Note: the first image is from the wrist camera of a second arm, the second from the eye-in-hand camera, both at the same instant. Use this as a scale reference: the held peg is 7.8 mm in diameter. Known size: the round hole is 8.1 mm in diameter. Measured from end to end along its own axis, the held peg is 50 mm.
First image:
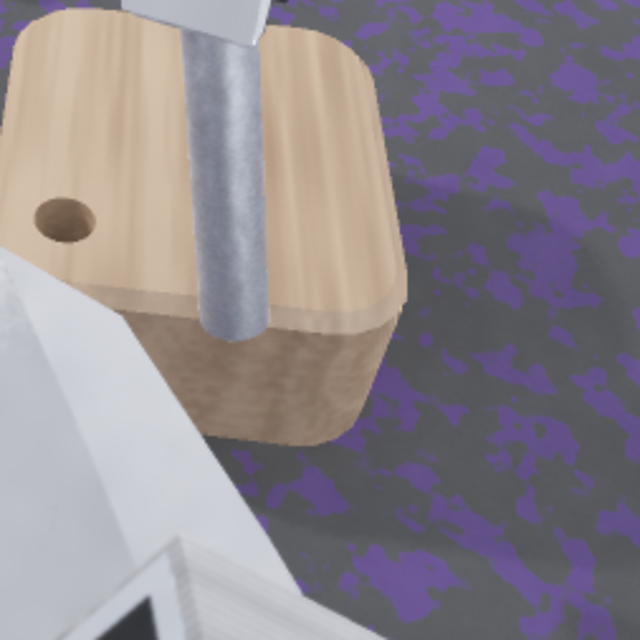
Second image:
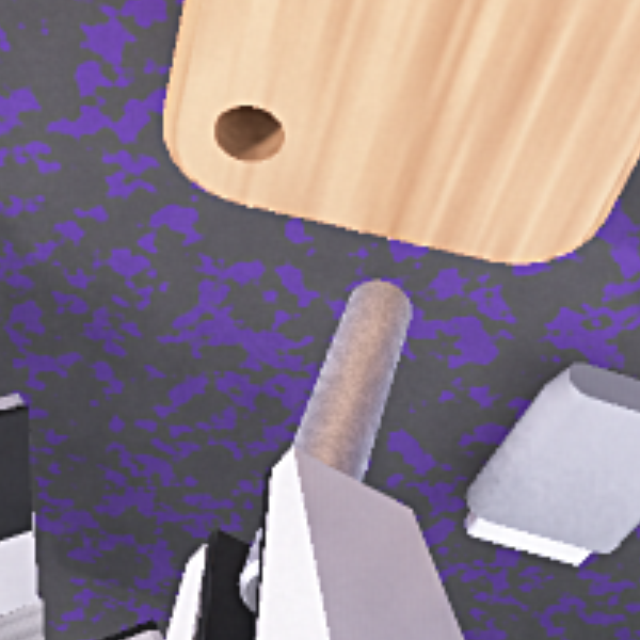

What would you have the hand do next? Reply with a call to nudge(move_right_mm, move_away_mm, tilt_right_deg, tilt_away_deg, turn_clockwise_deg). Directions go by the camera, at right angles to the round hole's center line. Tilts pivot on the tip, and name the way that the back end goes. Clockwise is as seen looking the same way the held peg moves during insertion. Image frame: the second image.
nudge(-17.8, -20.4, 9, 14, 0)
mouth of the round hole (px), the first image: [64, 219]
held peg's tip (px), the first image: [234, 324]
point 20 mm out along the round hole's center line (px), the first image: [78, 104]
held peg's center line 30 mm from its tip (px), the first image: [223, 96]
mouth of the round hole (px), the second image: [249, 134]
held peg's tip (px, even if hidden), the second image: [380, 305]
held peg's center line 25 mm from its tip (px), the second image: [338, 428]
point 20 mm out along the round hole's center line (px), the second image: [224, 256]
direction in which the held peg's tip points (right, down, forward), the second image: [0.20, -0.43, 0.88]
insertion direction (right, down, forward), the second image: [0.07, -0.65, 0.75]
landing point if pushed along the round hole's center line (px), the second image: [382, 280]
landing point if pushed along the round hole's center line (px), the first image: [228, 347]
